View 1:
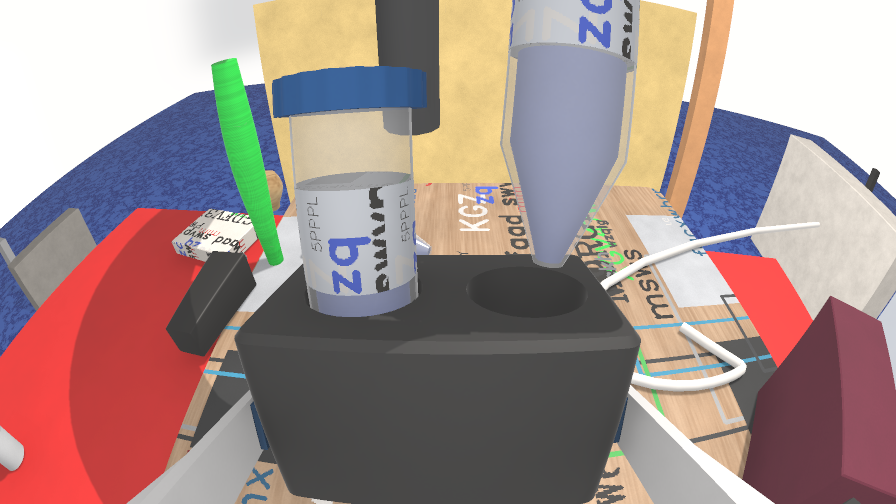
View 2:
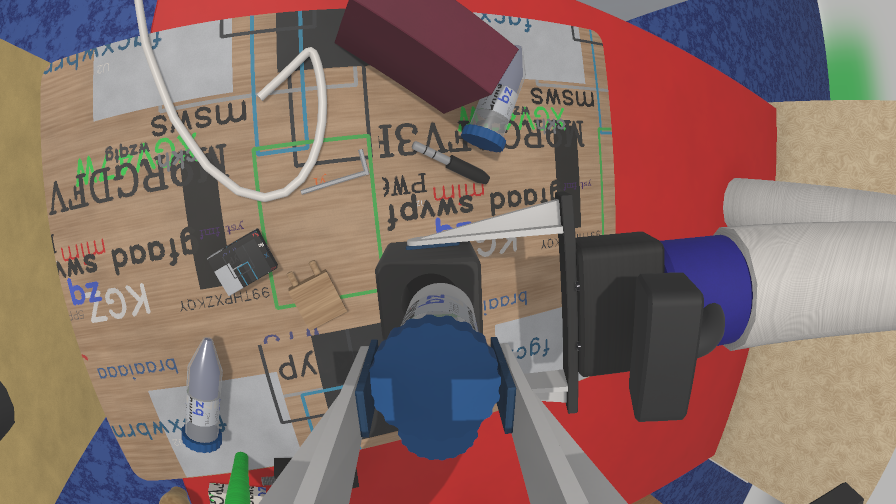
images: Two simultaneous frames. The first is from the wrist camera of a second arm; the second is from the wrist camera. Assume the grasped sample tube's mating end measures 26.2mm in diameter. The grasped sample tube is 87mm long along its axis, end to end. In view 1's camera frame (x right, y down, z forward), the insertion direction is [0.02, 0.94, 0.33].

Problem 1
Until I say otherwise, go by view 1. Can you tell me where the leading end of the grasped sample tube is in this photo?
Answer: [547, 262]

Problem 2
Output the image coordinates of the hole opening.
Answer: [527, 288]

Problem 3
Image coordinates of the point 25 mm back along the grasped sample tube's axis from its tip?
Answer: [564, 145]

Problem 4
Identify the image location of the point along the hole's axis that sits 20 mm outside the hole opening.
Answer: [531, 204]

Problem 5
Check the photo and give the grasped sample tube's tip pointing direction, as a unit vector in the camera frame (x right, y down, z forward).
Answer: [-0.08, 0.95, 0.29]

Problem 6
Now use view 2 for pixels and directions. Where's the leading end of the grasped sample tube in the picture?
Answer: [442, 301]

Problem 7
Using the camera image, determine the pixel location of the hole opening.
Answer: [431, 302]

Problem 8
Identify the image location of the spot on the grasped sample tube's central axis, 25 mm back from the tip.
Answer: [440, 316]

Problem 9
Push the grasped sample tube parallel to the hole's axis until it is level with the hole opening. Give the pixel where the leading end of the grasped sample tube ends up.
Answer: [441, 295]

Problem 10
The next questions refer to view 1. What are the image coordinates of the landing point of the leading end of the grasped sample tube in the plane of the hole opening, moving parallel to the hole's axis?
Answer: [545, 298]

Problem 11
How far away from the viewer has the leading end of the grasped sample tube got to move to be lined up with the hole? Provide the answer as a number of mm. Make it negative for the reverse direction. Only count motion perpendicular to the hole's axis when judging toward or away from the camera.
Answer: +4.4

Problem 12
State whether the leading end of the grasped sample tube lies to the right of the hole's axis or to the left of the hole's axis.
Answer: right

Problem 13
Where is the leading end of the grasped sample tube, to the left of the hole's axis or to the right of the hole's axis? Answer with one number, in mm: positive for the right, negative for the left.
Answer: +4.3

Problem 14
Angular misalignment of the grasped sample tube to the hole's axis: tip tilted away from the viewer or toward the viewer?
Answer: toward

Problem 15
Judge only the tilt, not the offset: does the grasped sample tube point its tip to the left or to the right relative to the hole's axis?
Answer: left

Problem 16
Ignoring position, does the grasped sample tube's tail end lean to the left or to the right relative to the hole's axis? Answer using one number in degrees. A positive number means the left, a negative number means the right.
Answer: -5

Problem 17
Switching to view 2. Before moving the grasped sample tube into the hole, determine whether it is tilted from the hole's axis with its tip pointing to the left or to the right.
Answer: right

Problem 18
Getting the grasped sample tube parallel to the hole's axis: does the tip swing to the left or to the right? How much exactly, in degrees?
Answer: 3° left
